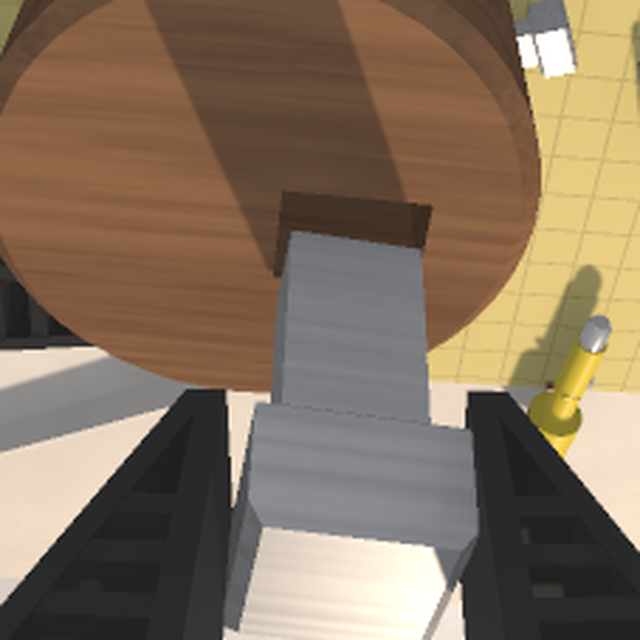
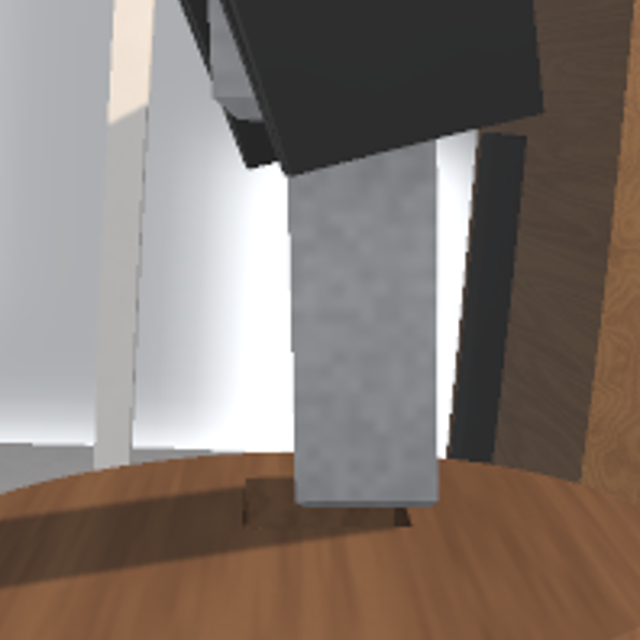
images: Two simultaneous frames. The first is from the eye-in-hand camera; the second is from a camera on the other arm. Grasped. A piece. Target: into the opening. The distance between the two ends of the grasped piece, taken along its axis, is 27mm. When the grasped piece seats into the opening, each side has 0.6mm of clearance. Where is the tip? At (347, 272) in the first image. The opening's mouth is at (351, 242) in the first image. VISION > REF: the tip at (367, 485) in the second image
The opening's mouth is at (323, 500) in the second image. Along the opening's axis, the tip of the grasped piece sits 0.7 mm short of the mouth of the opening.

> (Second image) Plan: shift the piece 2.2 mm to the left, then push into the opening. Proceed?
Not yet. Roll the piece 4° anticlockwise, as seen from its tail end. Then make that move, and guide it straight in.
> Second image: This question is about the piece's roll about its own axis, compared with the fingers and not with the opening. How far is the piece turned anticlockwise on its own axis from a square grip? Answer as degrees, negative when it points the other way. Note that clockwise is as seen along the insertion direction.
-11
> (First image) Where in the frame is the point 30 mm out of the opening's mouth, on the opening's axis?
(348, 599)
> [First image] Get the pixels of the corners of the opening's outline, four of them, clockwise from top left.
(282, 190), (433, 205), (415, 290), (272, 277)
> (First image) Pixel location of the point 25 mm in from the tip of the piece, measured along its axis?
(345, 559)
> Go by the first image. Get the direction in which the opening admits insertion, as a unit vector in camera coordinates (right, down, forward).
[0.03, -0.72, 0.69]
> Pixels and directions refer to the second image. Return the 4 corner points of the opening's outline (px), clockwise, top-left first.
(245, 477), (394, 474), (412, 526), (241, 529)
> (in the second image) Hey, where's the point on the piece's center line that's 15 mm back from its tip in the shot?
(363, 189)
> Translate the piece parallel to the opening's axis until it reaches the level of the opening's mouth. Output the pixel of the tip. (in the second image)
(367, 499)
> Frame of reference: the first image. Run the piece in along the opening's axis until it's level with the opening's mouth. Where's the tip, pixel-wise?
(347, 265)
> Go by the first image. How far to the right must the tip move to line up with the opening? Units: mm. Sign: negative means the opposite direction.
0.2
